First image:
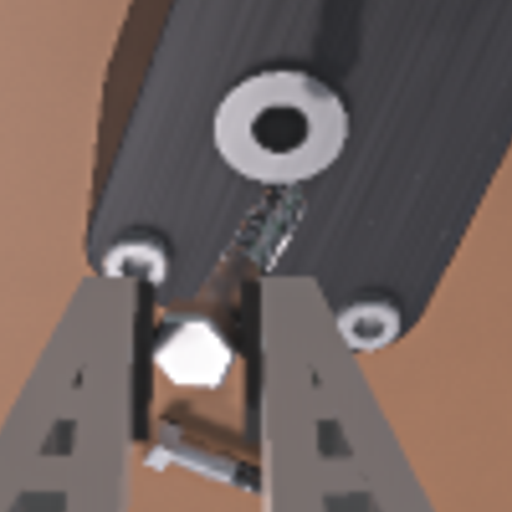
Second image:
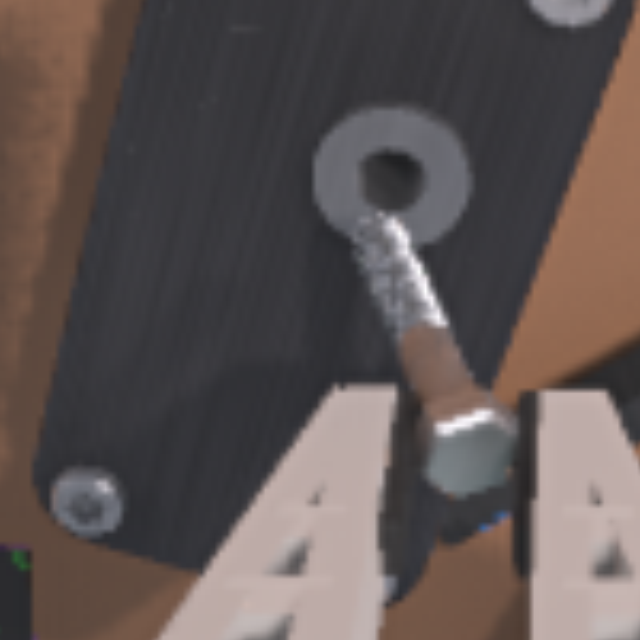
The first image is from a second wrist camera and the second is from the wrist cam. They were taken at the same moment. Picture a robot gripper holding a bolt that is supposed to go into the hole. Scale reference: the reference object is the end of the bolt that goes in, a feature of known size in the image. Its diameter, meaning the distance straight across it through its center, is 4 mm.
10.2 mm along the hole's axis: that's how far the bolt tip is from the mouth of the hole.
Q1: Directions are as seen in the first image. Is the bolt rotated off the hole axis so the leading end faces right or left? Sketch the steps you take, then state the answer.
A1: Leading end at (285, 199)
20 mm back along its center line: (211, 318)
If it were straight, that would be at (295, 348)
The difference has a component of 80.9 px left
At about 13.13 px/mm, that's 80.9 / 13.13 = 6.2 mm
Its rear end leans asin(6.2 / 20) = 18° that way, so its leading end points right
Answer: right

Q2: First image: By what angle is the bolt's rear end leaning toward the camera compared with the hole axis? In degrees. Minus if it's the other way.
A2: 8

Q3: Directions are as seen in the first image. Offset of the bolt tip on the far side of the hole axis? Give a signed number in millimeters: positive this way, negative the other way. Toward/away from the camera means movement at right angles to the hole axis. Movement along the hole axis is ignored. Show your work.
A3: The first image: leading end at (285, 199), hole at (280, 128)
The second image: leading end at (377, 236), hole at (390, 180)
Let g be the gap along the axis, d the offset away from the first image's camera, and s the offset to the right in the first image
s ≈ 0.0 mm
In the first image it looks 6.2 mm out along the axis: 0.54 g + 0.84 d = 6.2
In the second image it looks 4.1 mm out along the axis: 0.47 g - 0.85 d + 0.25 s = 4.1
Solving: g = 10.2 mm, d = 0.8 mm
Answer: 0.8
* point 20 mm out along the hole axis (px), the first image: (289, 260)
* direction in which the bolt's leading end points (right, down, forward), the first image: [0.32, -0.28, 0.91]
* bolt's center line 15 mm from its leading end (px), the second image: (431, 362)
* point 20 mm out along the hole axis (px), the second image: (365, 317)
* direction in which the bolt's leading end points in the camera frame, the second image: [-0.32, -0.54, 0.78]
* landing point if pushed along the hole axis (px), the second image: (389, 171)
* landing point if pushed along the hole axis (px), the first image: (280, 135)

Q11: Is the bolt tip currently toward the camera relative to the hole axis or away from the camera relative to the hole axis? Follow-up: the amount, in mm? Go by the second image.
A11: toward, 0.8 mm
